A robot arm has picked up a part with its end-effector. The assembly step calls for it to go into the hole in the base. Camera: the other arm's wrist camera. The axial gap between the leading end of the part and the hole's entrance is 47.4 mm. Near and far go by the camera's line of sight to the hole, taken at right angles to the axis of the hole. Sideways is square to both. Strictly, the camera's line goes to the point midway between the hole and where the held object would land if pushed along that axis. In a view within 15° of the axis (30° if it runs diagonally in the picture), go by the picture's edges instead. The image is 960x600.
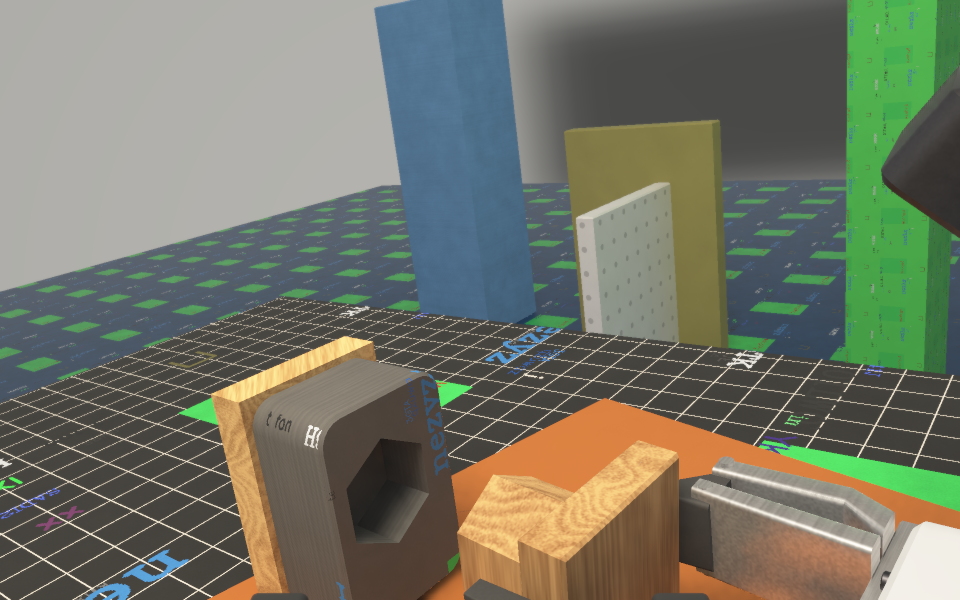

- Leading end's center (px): (498, 531)
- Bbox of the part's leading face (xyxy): [457, 474, 535, 589]
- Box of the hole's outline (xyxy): [347, 438, 428, 543]
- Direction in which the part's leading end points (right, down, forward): [-0.75, -0.16, 0.64]
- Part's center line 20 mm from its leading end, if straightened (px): (551, 550)
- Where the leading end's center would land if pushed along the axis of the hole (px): (392, 493)
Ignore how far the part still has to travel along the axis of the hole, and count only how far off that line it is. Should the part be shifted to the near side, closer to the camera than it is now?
Yes
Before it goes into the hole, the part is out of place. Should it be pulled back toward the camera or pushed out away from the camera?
Pulled back
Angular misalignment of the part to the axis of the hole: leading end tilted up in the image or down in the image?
Up
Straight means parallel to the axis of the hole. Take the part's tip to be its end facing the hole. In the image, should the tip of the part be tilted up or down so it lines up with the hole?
down
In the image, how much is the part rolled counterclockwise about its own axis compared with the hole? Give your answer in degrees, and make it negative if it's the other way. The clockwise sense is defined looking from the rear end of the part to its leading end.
1
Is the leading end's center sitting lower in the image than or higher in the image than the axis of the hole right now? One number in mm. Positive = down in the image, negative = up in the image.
0
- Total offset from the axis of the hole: 1 mm
